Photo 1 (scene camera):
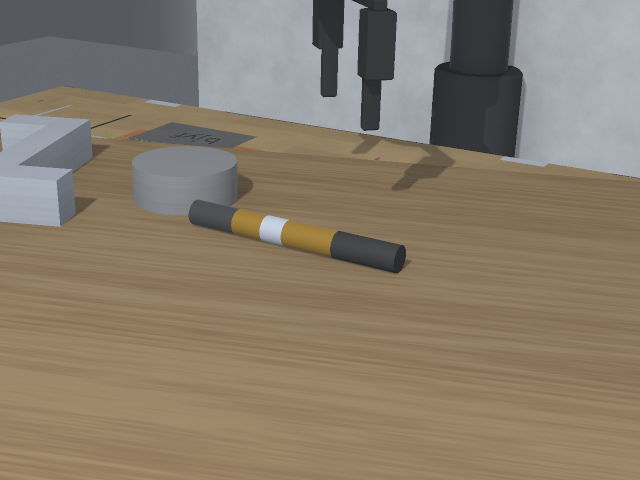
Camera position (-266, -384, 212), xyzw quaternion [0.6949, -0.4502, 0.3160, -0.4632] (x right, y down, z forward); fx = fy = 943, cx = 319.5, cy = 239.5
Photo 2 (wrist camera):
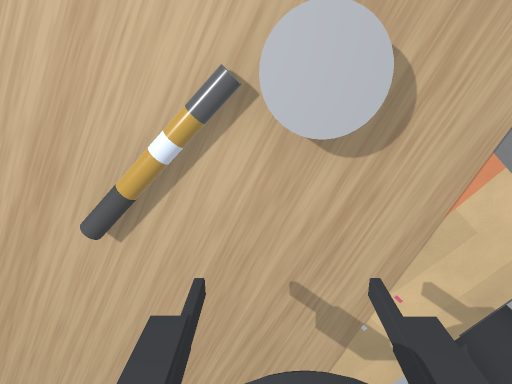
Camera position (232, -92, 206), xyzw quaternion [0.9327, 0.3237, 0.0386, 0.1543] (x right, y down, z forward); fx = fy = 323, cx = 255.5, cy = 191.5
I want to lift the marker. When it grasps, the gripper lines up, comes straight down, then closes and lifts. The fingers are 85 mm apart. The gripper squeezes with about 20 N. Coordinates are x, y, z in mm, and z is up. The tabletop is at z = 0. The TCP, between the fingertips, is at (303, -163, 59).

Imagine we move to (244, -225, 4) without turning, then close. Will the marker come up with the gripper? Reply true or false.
false
